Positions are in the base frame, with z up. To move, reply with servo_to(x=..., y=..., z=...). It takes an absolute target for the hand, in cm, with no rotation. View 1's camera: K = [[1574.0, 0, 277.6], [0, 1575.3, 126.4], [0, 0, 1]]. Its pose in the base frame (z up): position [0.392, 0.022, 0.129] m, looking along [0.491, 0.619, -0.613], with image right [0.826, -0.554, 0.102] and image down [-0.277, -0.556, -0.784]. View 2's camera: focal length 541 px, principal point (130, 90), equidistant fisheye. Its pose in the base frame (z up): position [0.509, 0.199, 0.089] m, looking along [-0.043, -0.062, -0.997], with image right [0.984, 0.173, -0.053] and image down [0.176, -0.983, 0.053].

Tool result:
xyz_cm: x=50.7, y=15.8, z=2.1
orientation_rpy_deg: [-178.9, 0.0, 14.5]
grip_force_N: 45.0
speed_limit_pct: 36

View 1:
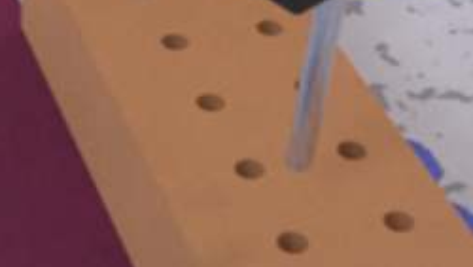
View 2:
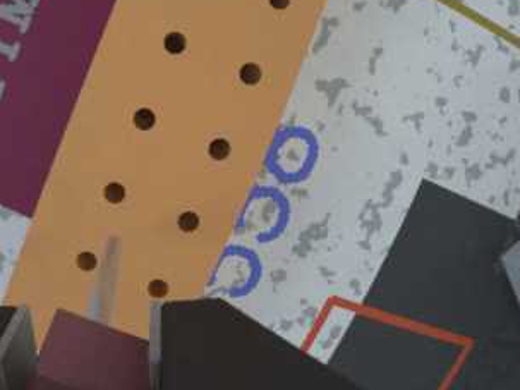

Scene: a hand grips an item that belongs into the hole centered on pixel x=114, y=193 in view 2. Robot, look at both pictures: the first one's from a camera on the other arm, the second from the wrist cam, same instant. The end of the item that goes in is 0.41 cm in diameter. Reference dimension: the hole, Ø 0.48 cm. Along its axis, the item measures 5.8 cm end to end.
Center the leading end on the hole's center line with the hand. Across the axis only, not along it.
servo_to(x=50.5, y=16.7, z=2.1)
